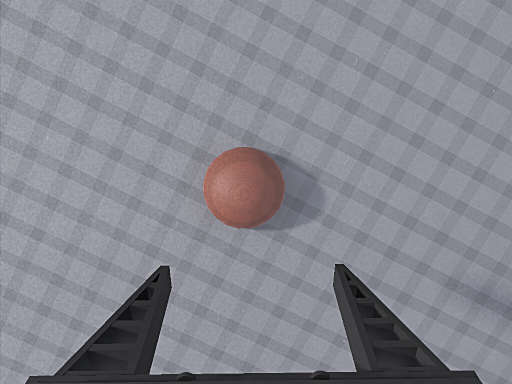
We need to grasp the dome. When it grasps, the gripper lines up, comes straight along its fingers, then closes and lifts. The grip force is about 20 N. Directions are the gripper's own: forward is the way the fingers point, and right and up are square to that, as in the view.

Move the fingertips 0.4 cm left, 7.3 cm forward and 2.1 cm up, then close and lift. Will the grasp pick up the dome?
No.

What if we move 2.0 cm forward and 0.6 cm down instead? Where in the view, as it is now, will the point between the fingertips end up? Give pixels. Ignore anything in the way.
(252, 258)

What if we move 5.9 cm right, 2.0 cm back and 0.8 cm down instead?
(414, 325)
